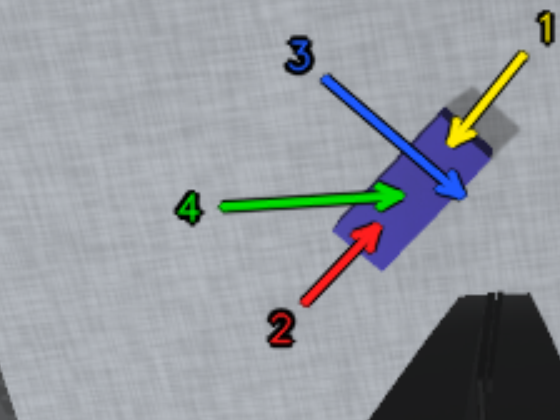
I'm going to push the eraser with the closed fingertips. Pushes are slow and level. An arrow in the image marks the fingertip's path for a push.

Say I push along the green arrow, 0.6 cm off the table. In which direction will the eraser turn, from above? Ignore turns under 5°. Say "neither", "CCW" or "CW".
CCW
